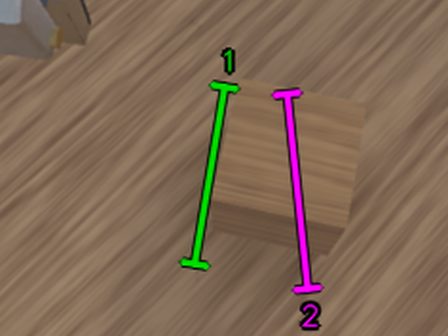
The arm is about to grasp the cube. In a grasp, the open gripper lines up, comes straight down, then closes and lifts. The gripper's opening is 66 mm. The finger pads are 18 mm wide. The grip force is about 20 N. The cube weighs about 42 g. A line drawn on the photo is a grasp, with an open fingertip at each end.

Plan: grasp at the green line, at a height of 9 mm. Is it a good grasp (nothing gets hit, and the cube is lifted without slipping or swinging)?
Yes.
